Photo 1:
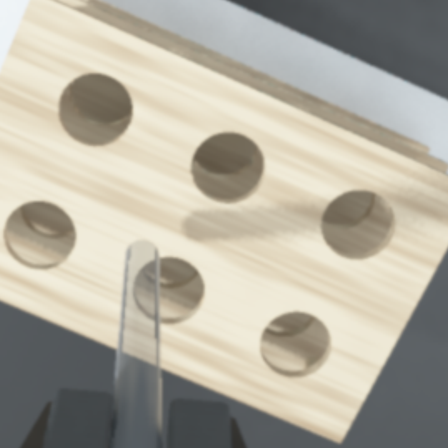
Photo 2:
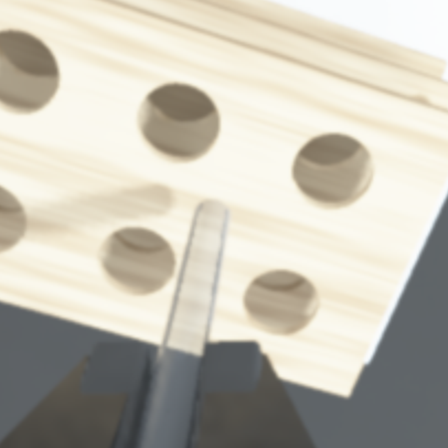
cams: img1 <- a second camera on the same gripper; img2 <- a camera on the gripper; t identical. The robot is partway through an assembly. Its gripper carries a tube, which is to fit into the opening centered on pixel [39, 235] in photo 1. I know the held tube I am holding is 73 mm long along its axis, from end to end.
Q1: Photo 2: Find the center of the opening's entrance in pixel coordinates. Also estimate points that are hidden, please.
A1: [332, 171]
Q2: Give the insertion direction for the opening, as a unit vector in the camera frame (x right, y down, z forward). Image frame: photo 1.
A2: [0.02, -0.18, 0.98]
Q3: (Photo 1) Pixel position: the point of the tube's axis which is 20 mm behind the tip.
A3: [140, 312]
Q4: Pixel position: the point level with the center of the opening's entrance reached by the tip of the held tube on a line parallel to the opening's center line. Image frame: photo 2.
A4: [214, 186]
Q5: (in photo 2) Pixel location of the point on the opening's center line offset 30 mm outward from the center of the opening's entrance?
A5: [342, 255]
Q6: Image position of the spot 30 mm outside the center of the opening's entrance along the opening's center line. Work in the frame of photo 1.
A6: [6, 305]
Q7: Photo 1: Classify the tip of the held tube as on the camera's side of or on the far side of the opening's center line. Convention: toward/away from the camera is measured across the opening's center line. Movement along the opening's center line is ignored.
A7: camera's side
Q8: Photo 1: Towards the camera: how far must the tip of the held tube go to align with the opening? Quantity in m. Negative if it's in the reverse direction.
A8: -0.0065
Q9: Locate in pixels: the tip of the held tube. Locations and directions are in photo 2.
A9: [212, 216]
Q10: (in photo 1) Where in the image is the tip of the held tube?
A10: [142, 255]
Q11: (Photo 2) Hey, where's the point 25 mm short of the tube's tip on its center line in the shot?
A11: [197, 284]
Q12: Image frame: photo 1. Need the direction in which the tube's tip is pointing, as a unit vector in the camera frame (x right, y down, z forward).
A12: [-0.01, -0.24, 0.97]
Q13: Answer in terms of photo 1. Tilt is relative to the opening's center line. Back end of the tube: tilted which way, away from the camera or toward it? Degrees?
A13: Away from the camera, 3°
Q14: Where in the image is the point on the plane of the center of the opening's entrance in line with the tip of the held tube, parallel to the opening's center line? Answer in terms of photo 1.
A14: [145, 232]
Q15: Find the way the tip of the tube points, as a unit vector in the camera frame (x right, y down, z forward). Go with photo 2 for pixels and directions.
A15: [0.05, -0.51, 0.86]
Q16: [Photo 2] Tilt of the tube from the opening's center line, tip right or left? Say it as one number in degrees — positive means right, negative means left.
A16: +2
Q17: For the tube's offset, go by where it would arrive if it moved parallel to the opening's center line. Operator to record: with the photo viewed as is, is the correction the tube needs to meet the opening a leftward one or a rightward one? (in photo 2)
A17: Rightward
